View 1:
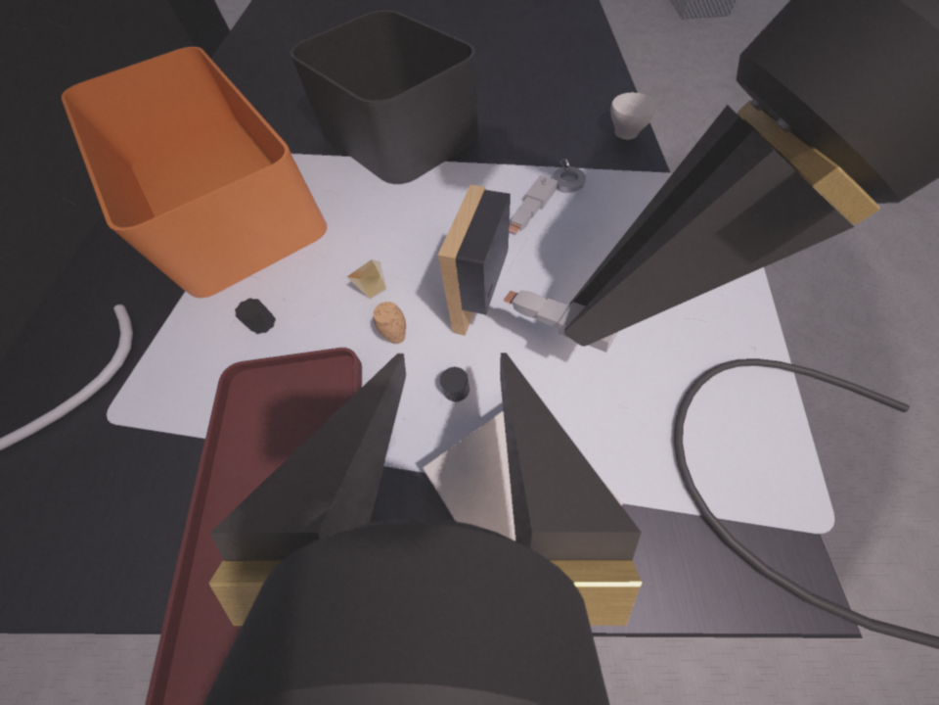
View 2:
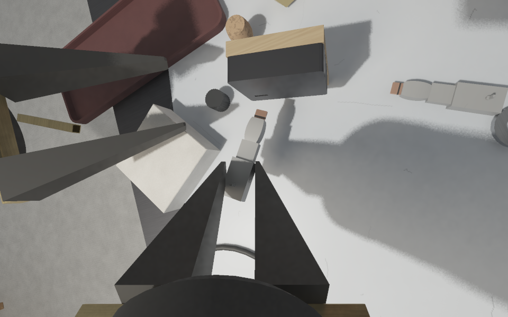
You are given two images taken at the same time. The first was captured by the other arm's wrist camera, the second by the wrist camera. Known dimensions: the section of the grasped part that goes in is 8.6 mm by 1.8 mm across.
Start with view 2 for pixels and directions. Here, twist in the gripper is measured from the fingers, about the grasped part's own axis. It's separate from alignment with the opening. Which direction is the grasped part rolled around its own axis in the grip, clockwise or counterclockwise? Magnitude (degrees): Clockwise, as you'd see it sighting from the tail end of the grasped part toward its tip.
counterclockwise, 17°
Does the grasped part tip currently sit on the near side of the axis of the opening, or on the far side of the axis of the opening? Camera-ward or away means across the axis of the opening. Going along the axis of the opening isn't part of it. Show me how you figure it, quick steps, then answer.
View 2: tip at (262, 110), opening at (261, 95)
View 1: tip at (506, 295), opening at (490, 290)
Let g be the gap along the axis, d the offset away from view 2's camera, and s the offset to the right in view 2
s ≈ 0.6 mm
In view 2 it looks 10.7 mm out along the axis: 0.96 g + 0.27 d = 10.7
In view 1 it looks 1.4 mm across the axis (down is positive): 0.81 d - 0.59 s = 1.4
Solving: g = 10.5 mm, d = 2.2 mm
So: far side
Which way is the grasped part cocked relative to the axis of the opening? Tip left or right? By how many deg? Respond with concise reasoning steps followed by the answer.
Tip at (262, 110)
50 mm back along its center line: (240, 174)
If it were straight, that would be at (262, 177)
The difference has a component of 21.9 px left
At about 1.36 px/mm, that's 21.9 / 1.36 = 16.1 mm
Its tail end leans asin(16.1 / 50) = 19° that way, so its tip points right
So: right, 19°
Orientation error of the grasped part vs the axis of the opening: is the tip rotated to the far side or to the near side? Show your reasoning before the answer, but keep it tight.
If it were straight, the grasped part would be seen about 78° from end-on
It's seen about 74° from end-on
Its tail end leans 78 - 74 = 4° to the near side, so its tip points to the far side
So: far side
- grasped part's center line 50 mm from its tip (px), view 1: (583, 324)
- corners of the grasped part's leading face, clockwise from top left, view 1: (510, 290), (510, 292), (503, 301), (503, 299)
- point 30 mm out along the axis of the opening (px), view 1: (538, 300)
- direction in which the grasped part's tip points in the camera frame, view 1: [-0.81, -0.39, 0.44]
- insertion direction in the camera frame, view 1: [-0.96, -0.23, 0.18]
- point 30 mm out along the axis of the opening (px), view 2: (261, 136)
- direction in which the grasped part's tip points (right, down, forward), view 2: [0.32, -0.94, 0.08]
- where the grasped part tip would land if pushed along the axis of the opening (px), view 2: (262, 96)
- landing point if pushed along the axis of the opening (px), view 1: (490, 292)
